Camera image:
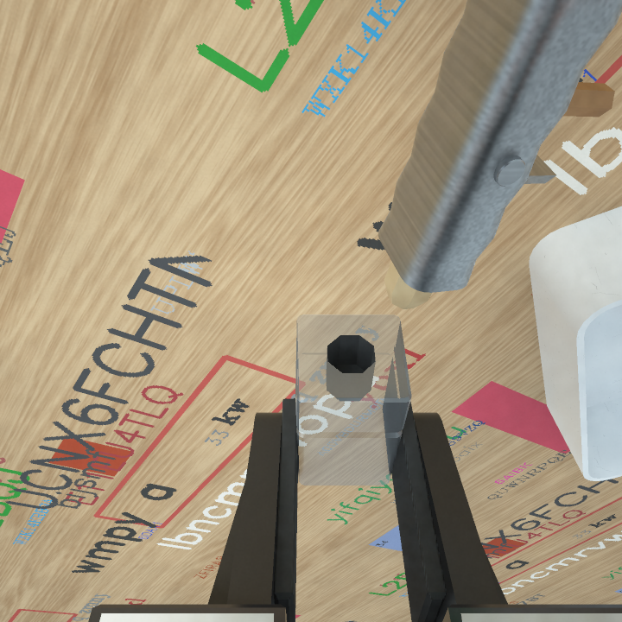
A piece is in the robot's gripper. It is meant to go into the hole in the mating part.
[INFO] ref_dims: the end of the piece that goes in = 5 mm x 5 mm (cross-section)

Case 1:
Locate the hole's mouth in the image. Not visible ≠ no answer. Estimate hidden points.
[351, 353]
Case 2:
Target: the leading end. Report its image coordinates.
[402, 298]
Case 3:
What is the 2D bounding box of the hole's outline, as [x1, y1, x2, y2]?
[327, 335, 375, 373]
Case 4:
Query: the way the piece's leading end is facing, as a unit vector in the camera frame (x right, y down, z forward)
[-0.19, 0.66, 0.73]
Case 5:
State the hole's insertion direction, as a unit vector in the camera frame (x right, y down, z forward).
[0.00, 0.66, 0.75]
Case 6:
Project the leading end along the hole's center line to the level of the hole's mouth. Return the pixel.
[391, 354]
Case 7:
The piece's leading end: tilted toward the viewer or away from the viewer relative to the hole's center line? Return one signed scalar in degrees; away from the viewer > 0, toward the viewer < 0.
-3
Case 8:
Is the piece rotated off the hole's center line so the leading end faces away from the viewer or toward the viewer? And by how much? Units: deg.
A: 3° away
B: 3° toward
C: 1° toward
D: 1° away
B
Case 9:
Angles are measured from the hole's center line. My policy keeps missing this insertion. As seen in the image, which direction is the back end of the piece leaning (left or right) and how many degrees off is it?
Right, 10 degrees
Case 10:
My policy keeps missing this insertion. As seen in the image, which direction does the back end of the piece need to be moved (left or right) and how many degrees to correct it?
Left, 10 degrees
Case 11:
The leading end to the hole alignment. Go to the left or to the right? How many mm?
left, 5 mm
